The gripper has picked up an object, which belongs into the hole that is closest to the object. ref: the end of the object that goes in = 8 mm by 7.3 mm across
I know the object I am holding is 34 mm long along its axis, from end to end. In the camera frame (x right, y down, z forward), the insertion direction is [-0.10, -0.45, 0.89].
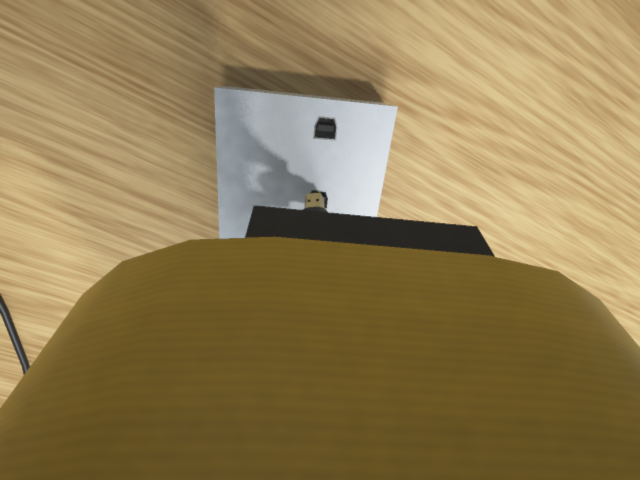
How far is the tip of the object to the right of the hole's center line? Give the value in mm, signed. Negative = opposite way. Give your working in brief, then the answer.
Leading end at (314, 200), hole at (318, 199)
Gap along the axis ≈ 4.2 mm
Pushed straight in, it lands at (313, 197)
Its miss has a component of 3.8 px to the left
Scale that way ≈ 2.3 px/mm
Offset = 3.8 / 2.3 = 1.7 mm
=> -1.7
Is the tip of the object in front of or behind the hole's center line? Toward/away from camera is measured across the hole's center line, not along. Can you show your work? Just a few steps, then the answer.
Leading end at (314, 200), hole at (318, 199)
Gap along the axis ≈ 4.2 mm
Pushed straight in, it lands at (313, 197)
Its miss has a component of 3.9 px toward the viewer
Scale that way ≈ 2.17 px/mm
Offset = 3.9 / 2.17 = 1.8 mm
=> in front
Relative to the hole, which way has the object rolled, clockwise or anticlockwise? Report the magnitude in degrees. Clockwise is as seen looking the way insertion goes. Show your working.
Across its leading end, its midline runs from (305, 201) to (323, 199)
Matched to the hole, that would run from (305, 199) to (323, 201)
So it's rolled about 12° anticlockwise
=> anticlockwise, 12°
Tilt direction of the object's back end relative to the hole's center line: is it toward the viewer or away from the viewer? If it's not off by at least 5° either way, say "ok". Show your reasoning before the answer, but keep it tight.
Leading end at (314, 200)
10 mm back along its center line: (314, 214)
If it were straight, that would be at (316, 208)
The difference has a component of 4.6 px away from the viewer
At about 2.33 px/mm, that's 4.6 / 2.33 = 2.0 mm
Its back end leans asin(2.0 / 10) = 12° that way, so its leading end points toward the viewer
=> away
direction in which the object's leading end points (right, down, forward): [0.00, -0.64, 0.77]
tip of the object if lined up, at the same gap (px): (319, 203)
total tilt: 14°
